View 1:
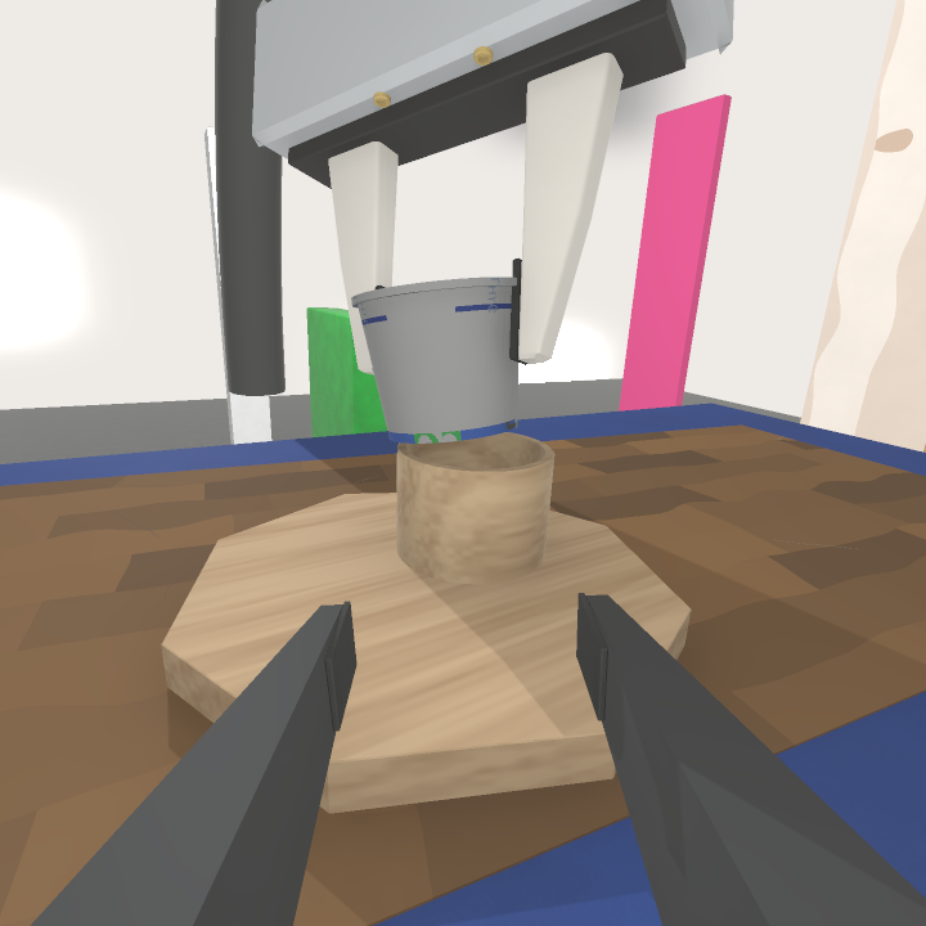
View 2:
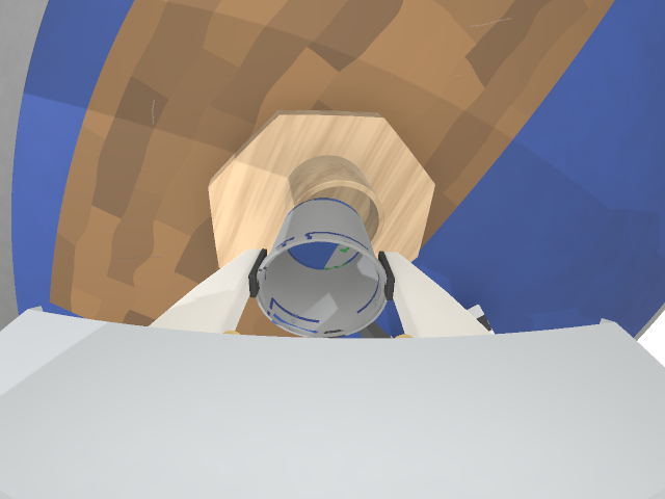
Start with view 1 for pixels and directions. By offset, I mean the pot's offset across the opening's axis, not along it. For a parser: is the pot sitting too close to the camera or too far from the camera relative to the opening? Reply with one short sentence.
It is too far from the camera.
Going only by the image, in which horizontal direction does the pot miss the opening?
Leftward
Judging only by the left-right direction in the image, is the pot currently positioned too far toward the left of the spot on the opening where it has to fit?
Yes
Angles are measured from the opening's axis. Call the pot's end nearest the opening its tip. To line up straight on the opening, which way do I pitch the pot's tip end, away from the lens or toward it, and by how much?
Away from the lens, 6°
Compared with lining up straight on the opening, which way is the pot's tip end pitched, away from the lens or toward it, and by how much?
Toward the lens, 6°
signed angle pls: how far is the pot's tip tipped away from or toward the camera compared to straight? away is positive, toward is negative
-6°
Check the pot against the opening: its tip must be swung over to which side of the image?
Left
